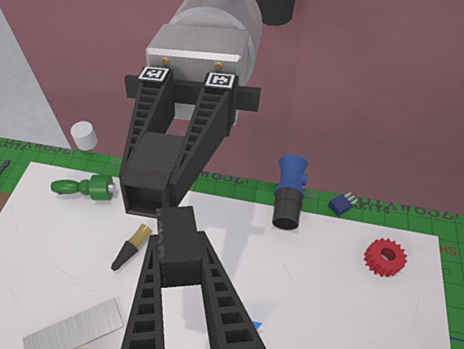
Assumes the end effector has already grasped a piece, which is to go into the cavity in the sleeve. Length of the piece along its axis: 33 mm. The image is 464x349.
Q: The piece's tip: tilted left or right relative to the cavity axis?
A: left
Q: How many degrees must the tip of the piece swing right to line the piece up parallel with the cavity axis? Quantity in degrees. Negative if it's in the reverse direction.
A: 16
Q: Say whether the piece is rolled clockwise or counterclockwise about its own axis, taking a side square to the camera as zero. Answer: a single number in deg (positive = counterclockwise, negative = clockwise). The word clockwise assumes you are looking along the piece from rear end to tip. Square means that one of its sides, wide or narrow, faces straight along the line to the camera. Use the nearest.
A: -3
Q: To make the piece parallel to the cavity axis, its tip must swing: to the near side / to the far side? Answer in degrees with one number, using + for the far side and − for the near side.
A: -13
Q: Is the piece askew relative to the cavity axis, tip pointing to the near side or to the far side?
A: far side
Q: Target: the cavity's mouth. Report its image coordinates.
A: (144, 202)
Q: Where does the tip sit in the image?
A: (175, 219)
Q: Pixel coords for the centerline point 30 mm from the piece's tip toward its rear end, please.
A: (180, 269)
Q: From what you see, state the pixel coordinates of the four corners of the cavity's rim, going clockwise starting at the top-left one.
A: (124, 186), (160, 191), (163, 217), (128, 211)
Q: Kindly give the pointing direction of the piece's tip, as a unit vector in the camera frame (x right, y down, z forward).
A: [-0.10, -0.61, 0.79]
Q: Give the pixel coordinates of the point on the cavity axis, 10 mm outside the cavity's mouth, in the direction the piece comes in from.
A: (137, 217)
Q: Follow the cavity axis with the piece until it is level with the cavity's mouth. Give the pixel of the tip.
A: (176, 213)
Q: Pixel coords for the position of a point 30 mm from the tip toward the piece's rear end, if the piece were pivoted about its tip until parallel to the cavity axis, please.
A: (156, 273)
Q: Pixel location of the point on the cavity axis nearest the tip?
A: (141, 207)
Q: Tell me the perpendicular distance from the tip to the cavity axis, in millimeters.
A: 16.5 mm
